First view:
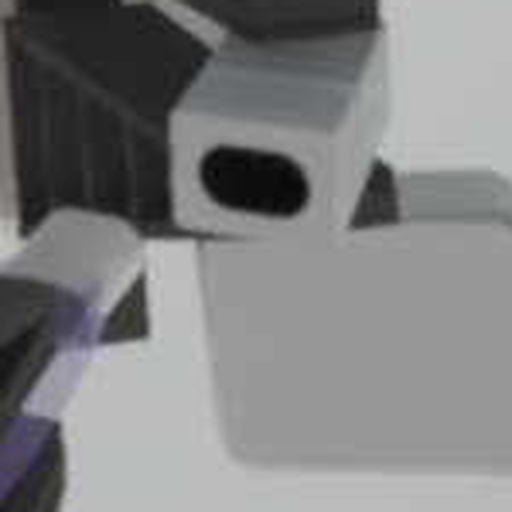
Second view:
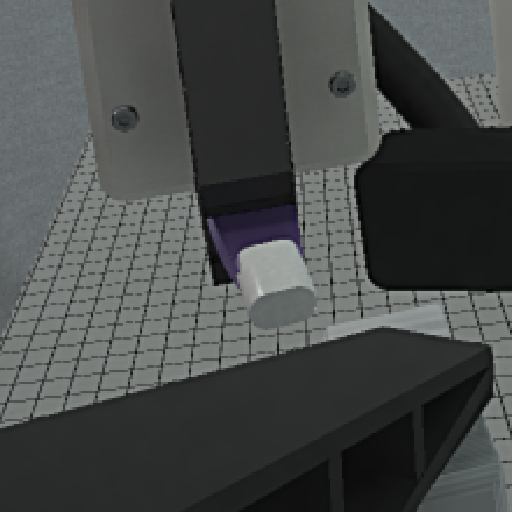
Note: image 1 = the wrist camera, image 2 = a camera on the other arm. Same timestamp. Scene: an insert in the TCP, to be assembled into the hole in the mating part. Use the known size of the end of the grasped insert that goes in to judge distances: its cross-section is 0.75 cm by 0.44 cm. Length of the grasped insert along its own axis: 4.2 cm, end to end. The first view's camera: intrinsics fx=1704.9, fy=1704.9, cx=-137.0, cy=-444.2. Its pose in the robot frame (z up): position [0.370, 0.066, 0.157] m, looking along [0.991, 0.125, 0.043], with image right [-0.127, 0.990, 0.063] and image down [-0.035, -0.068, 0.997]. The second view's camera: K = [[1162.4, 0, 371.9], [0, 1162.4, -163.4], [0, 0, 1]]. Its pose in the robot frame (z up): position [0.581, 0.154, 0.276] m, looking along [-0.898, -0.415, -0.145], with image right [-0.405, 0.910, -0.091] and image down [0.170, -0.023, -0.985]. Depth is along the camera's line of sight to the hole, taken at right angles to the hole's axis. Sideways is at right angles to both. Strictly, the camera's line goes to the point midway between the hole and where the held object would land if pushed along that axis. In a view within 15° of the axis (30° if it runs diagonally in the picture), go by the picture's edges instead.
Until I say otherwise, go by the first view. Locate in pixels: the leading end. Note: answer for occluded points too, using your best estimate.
(95, 242)
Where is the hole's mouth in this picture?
(253, 181)
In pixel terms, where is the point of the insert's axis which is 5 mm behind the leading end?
(65, 276)
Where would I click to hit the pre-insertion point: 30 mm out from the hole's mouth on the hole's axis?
(129, 417)
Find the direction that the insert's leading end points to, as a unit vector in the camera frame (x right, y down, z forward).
[0.52, -0.13, 0.84]
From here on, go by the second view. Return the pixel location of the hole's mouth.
(387, 354)
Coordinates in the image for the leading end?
(283, 308)
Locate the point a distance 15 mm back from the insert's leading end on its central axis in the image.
(259, 235)
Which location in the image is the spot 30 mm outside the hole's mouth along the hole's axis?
(344, 208)
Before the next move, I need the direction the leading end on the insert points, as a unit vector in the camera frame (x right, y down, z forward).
[0.26, 0.18, -0.95]
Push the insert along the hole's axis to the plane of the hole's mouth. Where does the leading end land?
(290, 351)
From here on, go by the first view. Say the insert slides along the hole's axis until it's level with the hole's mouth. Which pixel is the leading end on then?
(127, 194)
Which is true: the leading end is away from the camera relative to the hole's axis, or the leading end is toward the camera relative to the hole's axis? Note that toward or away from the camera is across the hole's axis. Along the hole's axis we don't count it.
Away
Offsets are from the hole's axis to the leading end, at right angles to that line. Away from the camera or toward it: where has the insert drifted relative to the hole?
Away from it
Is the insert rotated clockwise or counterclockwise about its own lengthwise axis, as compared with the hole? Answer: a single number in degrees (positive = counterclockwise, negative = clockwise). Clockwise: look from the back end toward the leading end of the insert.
1
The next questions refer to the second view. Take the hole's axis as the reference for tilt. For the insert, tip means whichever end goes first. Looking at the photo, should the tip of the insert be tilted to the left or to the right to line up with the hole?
To the left.
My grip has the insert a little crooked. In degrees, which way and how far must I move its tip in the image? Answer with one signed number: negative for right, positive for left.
6°
